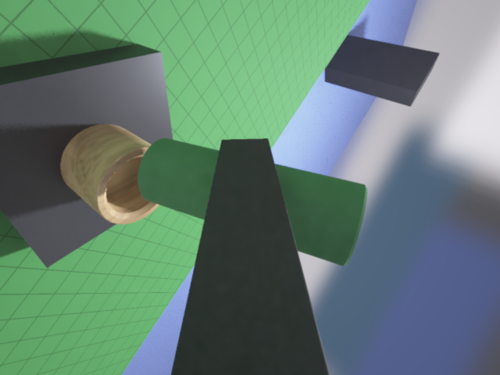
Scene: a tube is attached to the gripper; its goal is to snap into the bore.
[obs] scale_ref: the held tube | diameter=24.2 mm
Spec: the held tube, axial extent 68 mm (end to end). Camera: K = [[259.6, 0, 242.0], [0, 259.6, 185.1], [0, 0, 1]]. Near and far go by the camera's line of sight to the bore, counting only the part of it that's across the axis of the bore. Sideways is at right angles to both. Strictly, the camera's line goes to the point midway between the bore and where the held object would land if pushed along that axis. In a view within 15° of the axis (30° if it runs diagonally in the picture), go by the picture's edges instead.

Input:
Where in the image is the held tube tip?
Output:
[161, 170]
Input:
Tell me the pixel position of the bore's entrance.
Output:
[139, 187]
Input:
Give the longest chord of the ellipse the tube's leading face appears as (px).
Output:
66 px
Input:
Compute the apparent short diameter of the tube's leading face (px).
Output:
40 px
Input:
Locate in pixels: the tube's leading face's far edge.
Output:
[176, 182]
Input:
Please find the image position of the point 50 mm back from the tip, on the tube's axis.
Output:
[294, 208]
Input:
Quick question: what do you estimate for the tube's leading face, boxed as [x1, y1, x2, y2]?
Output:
[137, 138, 180, 202]
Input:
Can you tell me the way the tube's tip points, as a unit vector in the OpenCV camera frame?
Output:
[-0.92, -0.25, 0.31]
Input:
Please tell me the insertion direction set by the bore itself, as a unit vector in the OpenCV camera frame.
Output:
[-0.78, -0.44, 0.44]
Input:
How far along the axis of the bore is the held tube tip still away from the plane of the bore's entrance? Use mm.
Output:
11 mm
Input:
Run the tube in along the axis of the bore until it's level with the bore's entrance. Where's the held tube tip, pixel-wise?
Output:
[143, 158]
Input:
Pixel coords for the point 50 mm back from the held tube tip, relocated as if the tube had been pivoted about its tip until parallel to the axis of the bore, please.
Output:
[275, 243]
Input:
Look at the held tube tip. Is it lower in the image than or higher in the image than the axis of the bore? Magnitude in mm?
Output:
Higher, 10 mm
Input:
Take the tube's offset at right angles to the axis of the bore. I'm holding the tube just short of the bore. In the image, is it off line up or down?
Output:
up
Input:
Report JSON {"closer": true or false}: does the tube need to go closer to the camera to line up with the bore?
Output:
{"closer": false}
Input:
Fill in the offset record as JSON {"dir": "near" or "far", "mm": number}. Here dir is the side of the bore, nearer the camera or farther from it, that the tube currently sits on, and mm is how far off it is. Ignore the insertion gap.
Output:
{"dir": "near", "mm": 8}
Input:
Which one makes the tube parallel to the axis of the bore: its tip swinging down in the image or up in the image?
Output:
Up
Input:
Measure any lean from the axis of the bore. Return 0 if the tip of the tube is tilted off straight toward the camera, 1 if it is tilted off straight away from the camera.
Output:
0
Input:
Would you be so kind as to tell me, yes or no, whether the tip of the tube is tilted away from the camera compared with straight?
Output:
No
